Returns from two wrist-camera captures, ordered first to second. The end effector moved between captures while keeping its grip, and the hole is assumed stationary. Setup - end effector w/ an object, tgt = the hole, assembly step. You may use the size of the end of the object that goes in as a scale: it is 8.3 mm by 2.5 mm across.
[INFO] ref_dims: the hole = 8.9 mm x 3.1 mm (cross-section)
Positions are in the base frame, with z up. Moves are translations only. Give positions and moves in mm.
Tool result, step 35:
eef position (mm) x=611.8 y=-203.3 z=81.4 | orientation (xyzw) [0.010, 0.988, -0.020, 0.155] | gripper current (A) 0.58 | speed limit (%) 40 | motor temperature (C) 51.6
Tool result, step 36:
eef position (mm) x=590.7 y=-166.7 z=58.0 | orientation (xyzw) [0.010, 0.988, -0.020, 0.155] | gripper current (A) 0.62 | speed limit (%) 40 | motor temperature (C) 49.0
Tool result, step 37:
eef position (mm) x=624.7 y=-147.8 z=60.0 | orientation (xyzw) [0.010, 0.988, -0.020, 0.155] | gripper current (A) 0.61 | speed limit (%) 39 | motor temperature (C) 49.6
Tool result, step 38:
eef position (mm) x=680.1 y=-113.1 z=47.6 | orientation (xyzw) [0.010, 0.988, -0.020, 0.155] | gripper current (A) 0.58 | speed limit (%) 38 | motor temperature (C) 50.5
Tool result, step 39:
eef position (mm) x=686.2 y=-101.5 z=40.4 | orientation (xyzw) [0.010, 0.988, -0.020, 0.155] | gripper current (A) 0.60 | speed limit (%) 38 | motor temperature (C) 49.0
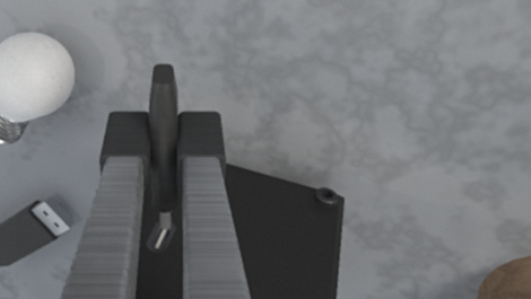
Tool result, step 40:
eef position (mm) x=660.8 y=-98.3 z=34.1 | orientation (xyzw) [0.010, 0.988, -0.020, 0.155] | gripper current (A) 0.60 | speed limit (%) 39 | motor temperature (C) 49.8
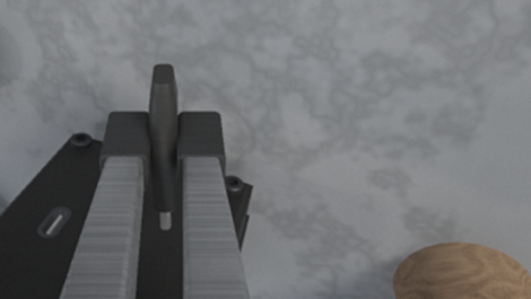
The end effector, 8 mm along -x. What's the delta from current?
x=-8.0 y=0.0 z=0.0
